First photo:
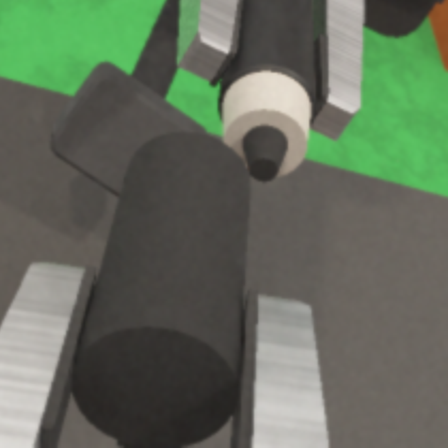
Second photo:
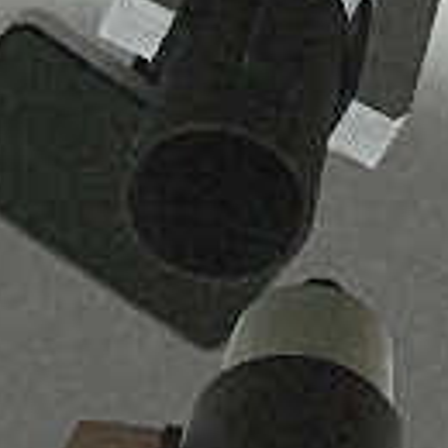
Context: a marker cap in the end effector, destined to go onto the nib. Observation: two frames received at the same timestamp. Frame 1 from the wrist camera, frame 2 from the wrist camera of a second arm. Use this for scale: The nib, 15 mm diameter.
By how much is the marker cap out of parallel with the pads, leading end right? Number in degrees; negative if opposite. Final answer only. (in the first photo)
0.0
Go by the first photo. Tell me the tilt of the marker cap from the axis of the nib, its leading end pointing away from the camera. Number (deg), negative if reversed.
1.0
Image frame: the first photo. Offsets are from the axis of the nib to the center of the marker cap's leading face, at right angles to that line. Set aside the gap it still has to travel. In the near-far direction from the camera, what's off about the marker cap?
It's too near the camera.
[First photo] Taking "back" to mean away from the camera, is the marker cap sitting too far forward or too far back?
too far forward
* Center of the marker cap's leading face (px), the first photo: (188, 183)
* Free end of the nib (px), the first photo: (263, 170)
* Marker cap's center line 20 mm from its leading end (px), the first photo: (171, 285)
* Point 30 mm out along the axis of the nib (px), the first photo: (256, 324)
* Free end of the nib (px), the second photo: (321, 297)
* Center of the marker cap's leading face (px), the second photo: (215, 205)
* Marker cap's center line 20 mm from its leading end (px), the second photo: (248, 93)
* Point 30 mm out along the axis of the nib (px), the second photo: (353, 114)
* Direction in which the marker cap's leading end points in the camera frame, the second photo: [-0.05, 0.39, -0.92]
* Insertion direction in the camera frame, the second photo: [-0.06, 0.41, -0.91]
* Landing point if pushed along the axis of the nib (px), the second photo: (200, 256)
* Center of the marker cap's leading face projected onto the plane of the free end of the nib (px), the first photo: (193, 151)
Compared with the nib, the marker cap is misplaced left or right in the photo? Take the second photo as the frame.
Left
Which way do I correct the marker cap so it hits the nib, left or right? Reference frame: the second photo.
right
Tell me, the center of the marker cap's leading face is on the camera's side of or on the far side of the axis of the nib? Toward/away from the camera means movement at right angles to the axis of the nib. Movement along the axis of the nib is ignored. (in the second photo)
Camera's side
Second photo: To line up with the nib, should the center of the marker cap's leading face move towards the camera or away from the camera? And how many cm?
Away, 0.15 cm
